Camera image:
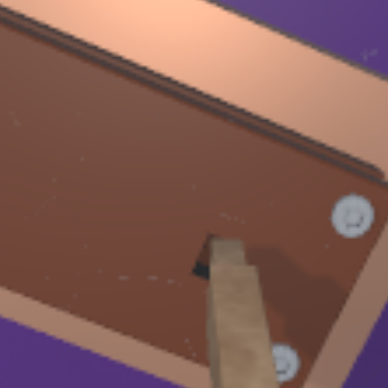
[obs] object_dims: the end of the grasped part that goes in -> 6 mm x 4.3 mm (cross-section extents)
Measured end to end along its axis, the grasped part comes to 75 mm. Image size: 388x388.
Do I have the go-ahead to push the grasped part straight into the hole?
No. Tilt the grasped part's tail end 8° closer to the camera, pivoting on its tip. Turn it 21° clockwise, as seen from its tail end. Shift the grasped part 1.5 mm left and 2.9 mm farther from the camera. Then slide it straight in.

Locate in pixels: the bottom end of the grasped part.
(225, 257)

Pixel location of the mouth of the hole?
(215, 259)

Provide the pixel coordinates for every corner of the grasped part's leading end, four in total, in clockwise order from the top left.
(211, 237), (241, 238), (238, 277), (209, 277)

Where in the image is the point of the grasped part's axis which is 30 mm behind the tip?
(239, 358)

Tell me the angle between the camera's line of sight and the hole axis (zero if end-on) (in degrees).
16°

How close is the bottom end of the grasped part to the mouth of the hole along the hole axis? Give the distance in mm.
10.5 mm

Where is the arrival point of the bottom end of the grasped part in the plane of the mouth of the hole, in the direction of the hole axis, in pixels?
(222, 239)
